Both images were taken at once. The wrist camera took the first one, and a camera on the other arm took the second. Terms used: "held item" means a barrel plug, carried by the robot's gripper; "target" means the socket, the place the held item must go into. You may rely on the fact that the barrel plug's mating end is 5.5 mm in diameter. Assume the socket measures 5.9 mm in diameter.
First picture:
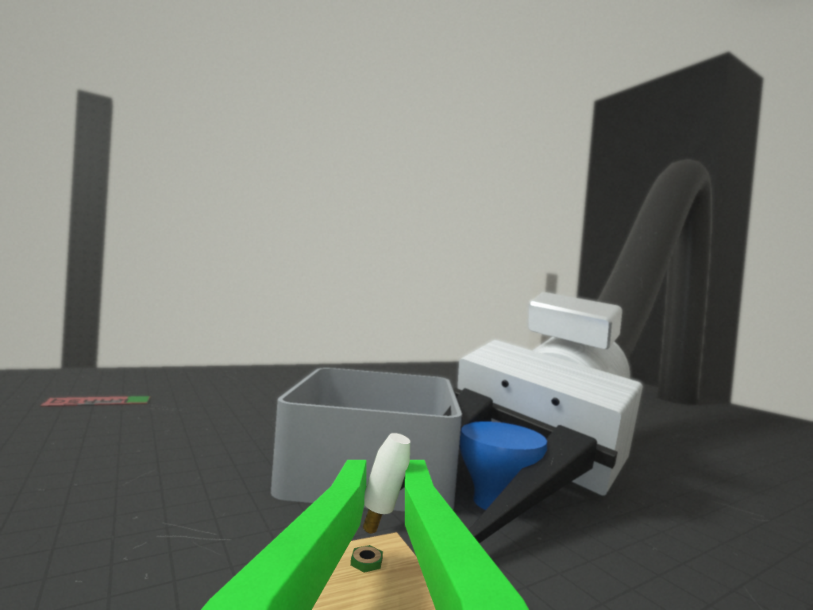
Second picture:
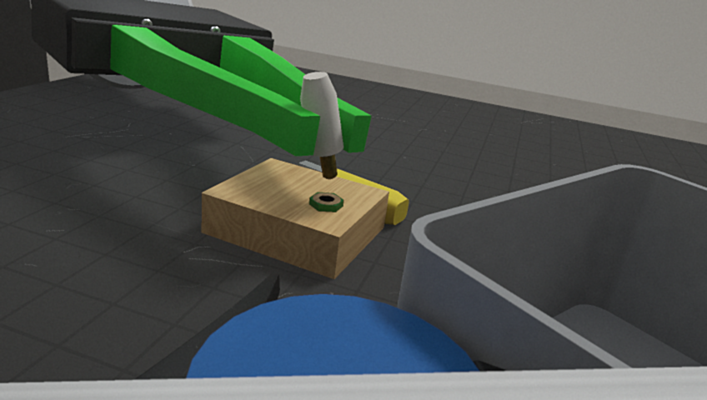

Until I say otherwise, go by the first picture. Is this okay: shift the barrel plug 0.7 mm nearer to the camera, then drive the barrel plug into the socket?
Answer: No. Tilt the barrel plug's top 13° to the left and 5° further from the camera, pivoting on its lower end. Then make that move, and guide it straight in.
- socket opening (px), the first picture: (367, 554)
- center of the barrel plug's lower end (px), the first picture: (369, 530)
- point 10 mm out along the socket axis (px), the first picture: (369, 528)
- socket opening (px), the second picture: (326, 198)
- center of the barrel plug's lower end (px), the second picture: (330, 177)
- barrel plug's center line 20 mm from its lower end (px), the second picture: (322, 124)
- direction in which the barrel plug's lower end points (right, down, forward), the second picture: [0.11, 0.87, 0.49]
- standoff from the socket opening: 8.9 mm
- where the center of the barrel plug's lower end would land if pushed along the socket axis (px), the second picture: (327, 199)
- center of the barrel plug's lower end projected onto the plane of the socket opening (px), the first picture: (367, 553)
